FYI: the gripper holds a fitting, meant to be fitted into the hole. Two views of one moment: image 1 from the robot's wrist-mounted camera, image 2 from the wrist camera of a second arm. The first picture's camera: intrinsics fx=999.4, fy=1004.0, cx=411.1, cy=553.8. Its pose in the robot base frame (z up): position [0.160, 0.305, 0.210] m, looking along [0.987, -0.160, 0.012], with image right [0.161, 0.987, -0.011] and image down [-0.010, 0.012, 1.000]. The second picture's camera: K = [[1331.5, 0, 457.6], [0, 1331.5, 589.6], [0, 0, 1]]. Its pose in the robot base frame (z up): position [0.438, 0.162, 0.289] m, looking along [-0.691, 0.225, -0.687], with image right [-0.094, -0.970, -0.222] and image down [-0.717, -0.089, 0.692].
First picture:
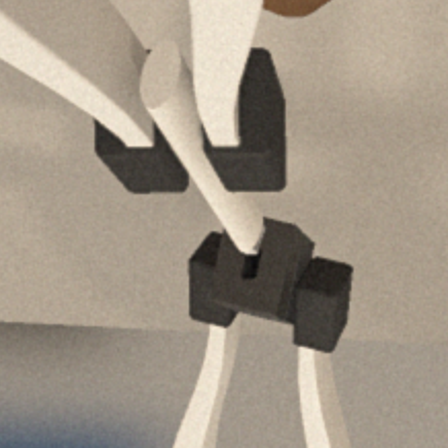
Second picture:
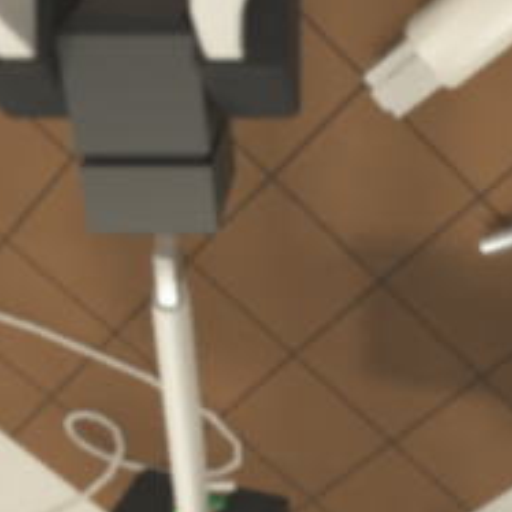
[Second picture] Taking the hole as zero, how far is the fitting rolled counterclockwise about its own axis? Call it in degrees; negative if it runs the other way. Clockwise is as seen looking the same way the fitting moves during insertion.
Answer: -3

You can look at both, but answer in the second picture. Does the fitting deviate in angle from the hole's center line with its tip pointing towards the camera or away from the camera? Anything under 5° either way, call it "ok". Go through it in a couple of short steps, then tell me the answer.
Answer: Tip at (164, 245)
30 mm back along its center line: (185, 430)
If it were straight, that would be at (192, 444)
The difference has a component of 13.7 px away from the camera
At about 3.66 px/mm, that's 13.7 / 3.66 = 3.7 mm
Its tail end leans asin(3.7 / 30) = 7° that way, so its tip points towards the camera
Answer: towards

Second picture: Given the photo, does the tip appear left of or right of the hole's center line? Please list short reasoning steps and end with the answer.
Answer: Tip at (164, 245), hole at (166, 203)
Gap along the axis ≈ 7.1 mm
Pushed straight in, it lands at (157, 191)
Its miss has a component of 7.9 px left
Scale that way ≈ 8.23 px/mm
Offset = 7.9 / 8.23 = 1.0 mm
Answer: left

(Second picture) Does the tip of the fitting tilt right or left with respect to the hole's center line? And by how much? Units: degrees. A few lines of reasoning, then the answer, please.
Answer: Tip at (164, 245)
30 mm back along its center line: (185, 430)
If it were straight, that would be at (192, 444)
The difference has a component of 5.1 px left
At about 7.11 px/mm, that's 5.1 / 7.11 = 0.7 mm
Its tail end leans asin(0.7 / 30) = 1° that way, so its tip points right
Answer: 1° right

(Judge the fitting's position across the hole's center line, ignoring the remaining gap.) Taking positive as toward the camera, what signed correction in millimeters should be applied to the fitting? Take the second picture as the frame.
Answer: +4.1 mm

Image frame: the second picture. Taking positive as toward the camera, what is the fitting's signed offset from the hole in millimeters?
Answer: -4.1 mm
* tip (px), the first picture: (255, 239)
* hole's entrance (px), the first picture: (251, 262)
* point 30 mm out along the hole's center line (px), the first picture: (210, 235)
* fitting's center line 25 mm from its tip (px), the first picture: (232, 199)
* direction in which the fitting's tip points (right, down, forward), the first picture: [0.01, -0.03, 1.00]
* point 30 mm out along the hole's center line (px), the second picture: (195, 415)
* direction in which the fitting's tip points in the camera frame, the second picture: [0.06, -0.71, -0.71]
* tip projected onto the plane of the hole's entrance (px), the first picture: (263, 245)
